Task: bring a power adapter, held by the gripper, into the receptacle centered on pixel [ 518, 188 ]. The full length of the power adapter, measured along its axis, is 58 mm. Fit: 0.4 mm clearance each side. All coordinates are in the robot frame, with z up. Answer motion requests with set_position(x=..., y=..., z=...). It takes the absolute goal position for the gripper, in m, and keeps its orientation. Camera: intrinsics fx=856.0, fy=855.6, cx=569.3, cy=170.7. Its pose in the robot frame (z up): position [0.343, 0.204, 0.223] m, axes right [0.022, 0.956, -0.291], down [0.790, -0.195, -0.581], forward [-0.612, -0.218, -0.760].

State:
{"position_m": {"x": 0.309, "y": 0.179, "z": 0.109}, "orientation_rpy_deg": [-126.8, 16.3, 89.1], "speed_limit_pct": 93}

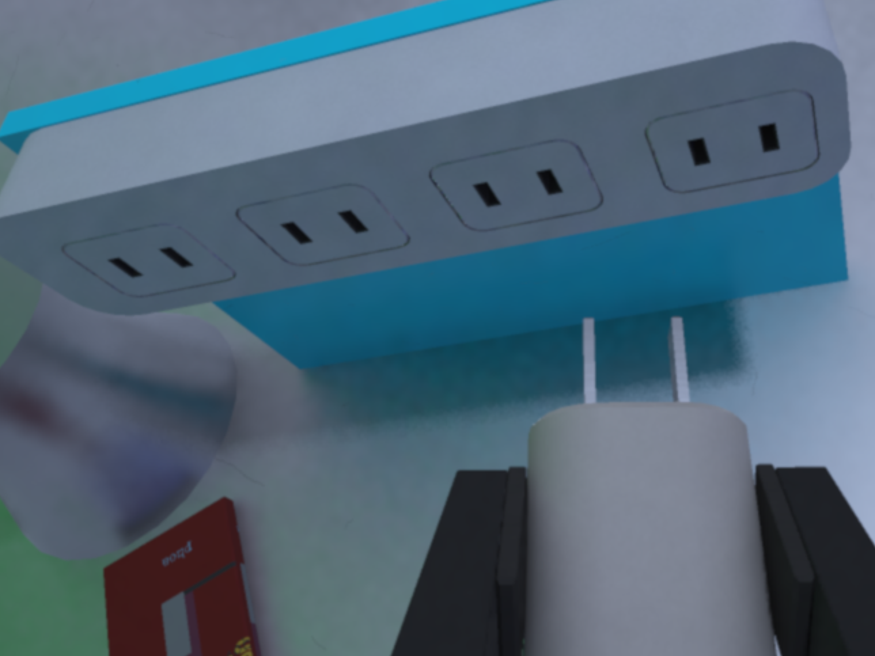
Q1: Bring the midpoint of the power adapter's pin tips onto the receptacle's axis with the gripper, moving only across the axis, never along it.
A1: set_position(x=0.309, y=0.156, z=0.097)
